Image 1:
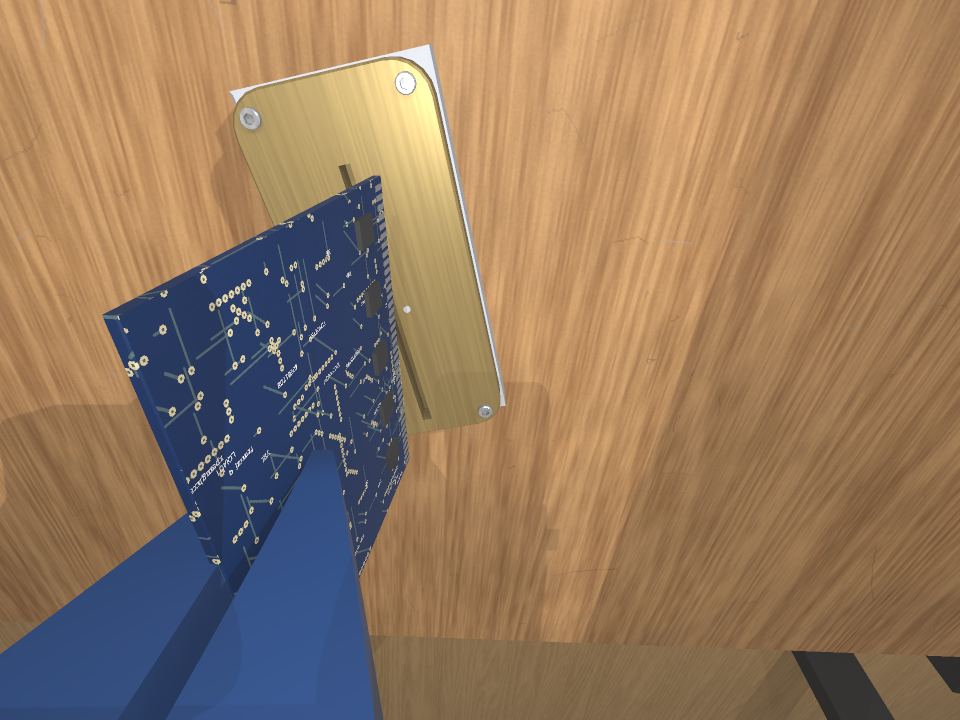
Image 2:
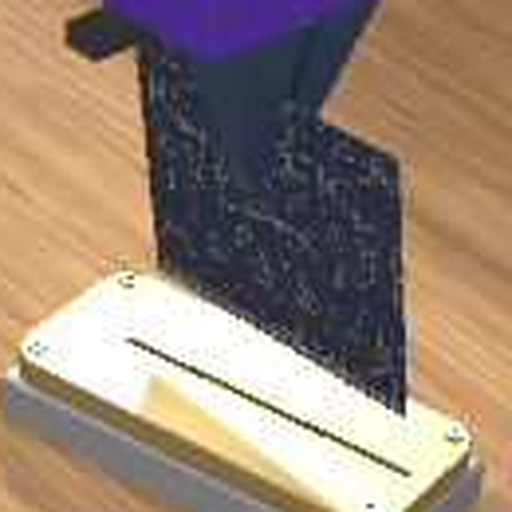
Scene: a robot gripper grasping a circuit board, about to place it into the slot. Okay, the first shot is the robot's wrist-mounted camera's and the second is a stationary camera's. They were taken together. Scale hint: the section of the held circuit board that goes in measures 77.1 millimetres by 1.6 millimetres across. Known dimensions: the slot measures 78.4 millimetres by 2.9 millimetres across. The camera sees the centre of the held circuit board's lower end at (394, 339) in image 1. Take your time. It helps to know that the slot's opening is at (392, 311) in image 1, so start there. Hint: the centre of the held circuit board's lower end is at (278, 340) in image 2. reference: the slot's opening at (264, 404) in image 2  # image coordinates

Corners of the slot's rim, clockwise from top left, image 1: (339, 168), (350, 165), (431, 417), (422, 418)
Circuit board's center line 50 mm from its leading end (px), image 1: (298, 483)
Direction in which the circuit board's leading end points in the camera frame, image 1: [0.16, -0.50, 0.85]
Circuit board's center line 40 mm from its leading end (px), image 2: (268, 200)
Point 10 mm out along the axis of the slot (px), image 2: (268, 369)
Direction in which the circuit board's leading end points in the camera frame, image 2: [0.07, 0.76, 0.64]
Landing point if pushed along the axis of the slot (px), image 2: (271, 398)
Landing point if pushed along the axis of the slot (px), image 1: (402, 309)
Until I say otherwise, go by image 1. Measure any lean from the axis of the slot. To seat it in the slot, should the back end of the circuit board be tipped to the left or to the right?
right
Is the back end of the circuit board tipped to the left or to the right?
left
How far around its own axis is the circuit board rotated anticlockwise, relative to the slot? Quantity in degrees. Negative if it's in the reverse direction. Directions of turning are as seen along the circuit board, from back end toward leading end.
-11
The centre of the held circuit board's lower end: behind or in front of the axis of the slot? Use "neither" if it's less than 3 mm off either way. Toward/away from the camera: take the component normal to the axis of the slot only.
neither
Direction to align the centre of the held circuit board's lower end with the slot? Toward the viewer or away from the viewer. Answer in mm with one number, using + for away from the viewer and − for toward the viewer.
+1.6
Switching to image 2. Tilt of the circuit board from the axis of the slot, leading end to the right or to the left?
Right
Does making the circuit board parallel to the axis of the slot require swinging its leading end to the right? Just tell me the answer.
No
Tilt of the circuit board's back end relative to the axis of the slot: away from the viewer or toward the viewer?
Toward
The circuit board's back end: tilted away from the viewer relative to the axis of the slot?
No
